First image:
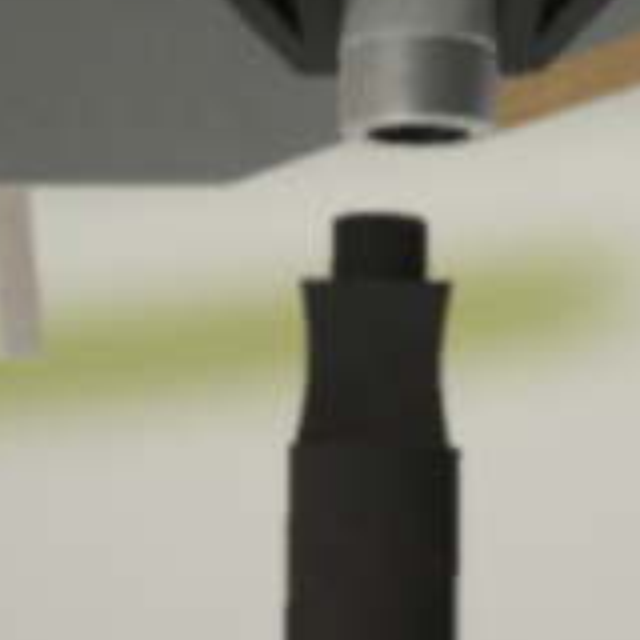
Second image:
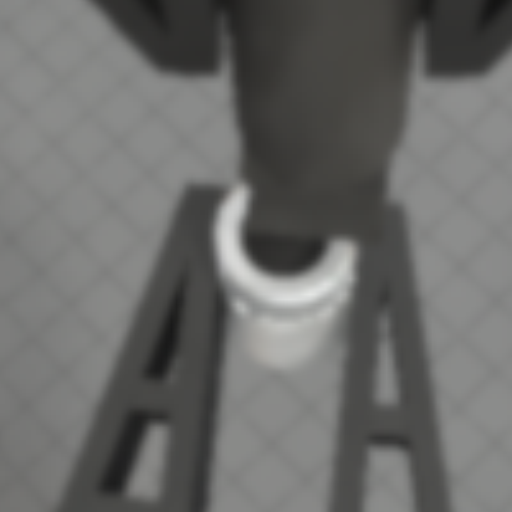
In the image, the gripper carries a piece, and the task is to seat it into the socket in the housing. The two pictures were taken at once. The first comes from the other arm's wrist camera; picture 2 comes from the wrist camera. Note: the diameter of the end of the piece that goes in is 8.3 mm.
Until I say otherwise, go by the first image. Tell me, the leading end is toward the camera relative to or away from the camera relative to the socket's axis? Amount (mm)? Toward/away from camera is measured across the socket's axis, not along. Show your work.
The first image: leading end at (380, 219), socket at (418, 135)
The second image: leading end at (320, 189), socket at (284, 234)
Let g be the gap along the axis, d the offset away from the first image's camera, and s the offset to the right in the first image
s ≈ -3.3 mm
In the first image it looks 7.4 mm out along the axis: 0.98 g + 0.19 d = 7.4
In the second image it looks 4.0 mm out along the axis: 0.35 g + 0.92 d + 0.2 s = 4.0
Solving: g = 7.1 mm, d = 2.4 mm
So: Away, 2.4 mm

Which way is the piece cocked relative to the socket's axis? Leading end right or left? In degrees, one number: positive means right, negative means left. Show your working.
Leading end at (380, 219)
30 mm back along its center line: (372, 566)
If it were straight, that would be at (380, 565)
The difference has a component of 7.5 px left
At about 11.8 px/mm, that's 7.5 / 11.8 = 0.6 mm
Its back end leans asin(0.6 / 30) = 1° that way, so its leading end points right
So: +1
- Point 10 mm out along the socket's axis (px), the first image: (418, 250)
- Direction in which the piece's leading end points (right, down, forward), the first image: [0.02, -0.96, 0.26]
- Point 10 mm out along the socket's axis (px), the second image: (281, 197)
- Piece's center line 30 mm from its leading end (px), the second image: (321, 59)
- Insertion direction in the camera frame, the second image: [0.02, 0.44, 0.90]
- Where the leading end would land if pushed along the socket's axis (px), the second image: (321, 216)
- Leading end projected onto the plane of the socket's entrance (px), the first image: (380, 140)

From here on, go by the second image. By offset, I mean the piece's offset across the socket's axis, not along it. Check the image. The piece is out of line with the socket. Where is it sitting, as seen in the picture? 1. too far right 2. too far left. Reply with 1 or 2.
1

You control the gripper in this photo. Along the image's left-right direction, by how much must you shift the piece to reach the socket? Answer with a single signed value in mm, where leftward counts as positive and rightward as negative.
+3.7 mm
